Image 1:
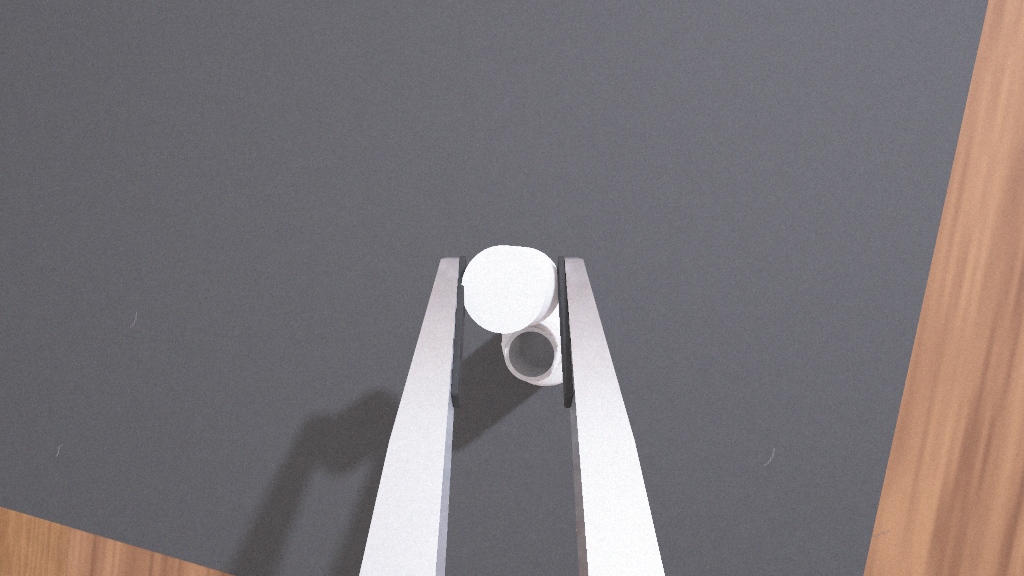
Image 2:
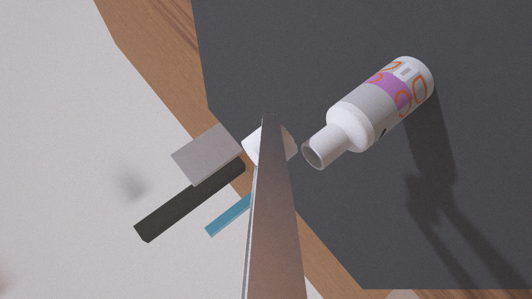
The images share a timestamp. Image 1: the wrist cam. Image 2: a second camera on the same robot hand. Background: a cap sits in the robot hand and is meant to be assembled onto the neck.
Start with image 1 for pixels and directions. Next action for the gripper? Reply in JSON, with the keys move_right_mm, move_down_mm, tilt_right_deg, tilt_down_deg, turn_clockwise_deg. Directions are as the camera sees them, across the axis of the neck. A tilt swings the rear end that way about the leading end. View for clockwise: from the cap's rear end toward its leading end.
{"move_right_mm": 1.5, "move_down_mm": 13.9, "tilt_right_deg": 6, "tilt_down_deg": 0, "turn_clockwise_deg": 0}
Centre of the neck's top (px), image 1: (531, 354)
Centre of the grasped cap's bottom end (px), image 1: (523, 286)
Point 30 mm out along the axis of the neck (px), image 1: (499, 382)
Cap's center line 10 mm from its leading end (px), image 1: (508, 288)
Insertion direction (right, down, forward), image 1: [0.20, -0.05, 0.98]
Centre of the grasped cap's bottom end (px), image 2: (283, 135)
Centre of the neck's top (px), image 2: (311, 157)
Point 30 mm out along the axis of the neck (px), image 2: (244, 210)
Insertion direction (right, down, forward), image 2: [0.77, -0.57, 0.30]
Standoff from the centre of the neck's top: 0.9 mm
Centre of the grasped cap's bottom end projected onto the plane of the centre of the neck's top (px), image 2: (285, 134)
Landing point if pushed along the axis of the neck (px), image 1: (523, 286)
